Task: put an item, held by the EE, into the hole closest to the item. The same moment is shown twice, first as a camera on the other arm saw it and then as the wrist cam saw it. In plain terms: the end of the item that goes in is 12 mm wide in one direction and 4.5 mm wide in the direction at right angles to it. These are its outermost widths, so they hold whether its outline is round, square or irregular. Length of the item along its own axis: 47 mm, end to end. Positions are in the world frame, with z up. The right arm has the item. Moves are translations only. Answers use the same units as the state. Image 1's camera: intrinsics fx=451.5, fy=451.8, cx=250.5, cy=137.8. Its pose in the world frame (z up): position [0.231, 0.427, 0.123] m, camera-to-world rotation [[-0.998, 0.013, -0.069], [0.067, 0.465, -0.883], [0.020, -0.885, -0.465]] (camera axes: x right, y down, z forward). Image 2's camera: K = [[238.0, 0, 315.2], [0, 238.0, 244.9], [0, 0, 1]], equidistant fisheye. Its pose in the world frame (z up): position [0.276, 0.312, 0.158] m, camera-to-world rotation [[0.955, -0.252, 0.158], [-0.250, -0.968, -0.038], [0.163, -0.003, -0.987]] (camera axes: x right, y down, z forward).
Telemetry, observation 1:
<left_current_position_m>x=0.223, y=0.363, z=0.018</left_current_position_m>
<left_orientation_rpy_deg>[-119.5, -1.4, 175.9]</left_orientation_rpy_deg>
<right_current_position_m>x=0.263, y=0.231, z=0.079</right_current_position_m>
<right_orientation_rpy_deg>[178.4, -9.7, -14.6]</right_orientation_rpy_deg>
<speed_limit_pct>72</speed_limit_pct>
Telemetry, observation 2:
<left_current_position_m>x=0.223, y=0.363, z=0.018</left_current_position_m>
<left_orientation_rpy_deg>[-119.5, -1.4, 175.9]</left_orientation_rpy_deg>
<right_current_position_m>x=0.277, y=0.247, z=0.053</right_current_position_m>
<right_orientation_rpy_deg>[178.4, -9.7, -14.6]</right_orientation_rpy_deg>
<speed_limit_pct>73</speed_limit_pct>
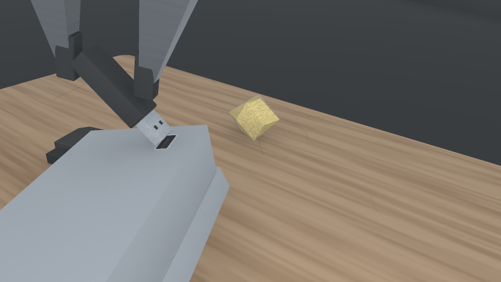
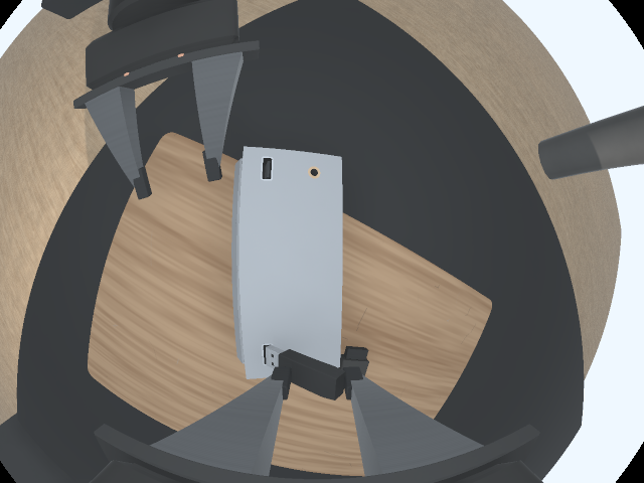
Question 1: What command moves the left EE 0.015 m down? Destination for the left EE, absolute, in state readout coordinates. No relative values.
x=0.223, y=0.363, z=0.003
